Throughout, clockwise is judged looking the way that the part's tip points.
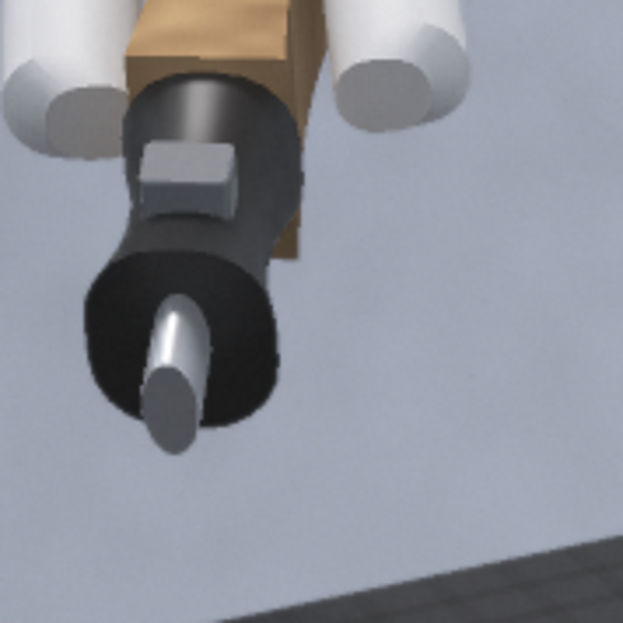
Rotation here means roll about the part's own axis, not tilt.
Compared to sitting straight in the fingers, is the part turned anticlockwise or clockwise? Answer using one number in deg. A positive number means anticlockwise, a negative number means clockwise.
+5
